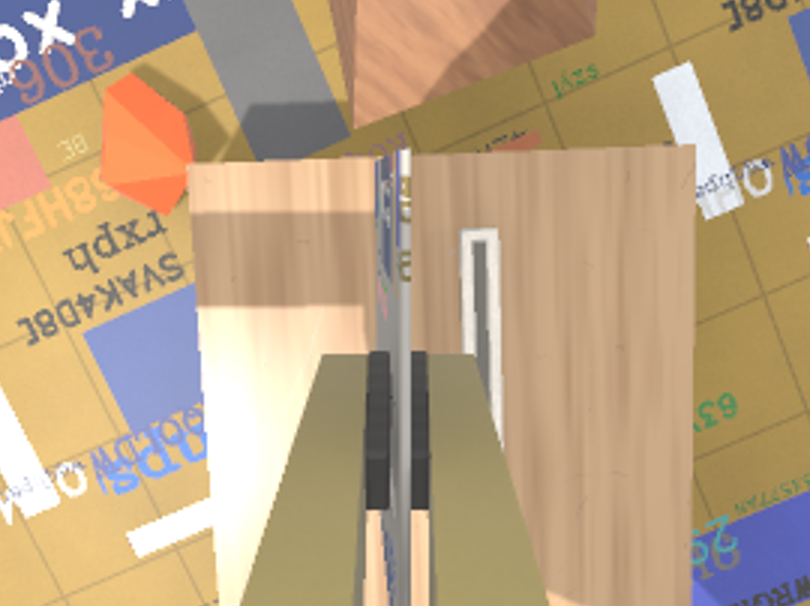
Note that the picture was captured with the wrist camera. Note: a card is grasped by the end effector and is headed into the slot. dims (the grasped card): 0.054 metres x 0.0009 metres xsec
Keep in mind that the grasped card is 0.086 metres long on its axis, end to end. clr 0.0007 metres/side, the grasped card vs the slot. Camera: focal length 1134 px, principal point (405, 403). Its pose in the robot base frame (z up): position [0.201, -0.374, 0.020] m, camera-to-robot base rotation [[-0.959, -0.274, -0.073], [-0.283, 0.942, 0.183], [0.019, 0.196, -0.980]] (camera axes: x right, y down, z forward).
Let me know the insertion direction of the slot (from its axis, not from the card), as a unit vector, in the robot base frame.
[0.00, 0.00, -1.00]

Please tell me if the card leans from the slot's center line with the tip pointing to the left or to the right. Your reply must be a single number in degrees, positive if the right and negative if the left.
-2

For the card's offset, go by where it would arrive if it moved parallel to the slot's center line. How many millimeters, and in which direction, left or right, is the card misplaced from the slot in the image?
18.8 mm, left

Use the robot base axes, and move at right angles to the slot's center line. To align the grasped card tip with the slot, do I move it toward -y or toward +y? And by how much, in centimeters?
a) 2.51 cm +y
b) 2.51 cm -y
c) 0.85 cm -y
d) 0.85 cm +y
d

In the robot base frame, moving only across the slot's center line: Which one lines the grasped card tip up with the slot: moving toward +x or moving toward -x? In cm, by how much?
-x, 2.21 cm

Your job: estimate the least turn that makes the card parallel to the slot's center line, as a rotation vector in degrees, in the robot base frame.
[-1, 2, 0]

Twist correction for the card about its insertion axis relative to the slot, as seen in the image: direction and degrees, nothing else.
counterclockwise 2°

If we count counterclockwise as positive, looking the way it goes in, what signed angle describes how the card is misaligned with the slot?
-2°

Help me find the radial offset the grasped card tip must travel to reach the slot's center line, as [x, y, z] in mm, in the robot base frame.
[-22.1, 8.5, 0.0]

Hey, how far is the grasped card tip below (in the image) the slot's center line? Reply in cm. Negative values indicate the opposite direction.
-1.44

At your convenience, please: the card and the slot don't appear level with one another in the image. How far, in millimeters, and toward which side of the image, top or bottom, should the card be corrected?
Toward the bottom, 14.4 mm
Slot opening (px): (483, 395)
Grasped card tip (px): (378, 327)
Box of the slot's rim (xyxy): [473, 241, 493, 542]
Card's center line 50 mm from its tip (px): (390, 380)
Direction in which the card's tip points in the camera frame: [-0.05, -0.20, 0.98]
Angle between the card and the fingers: 28°
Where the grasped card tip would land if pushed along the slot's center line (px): (379, 317)
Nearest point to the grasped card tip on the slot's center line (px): (490, 411)
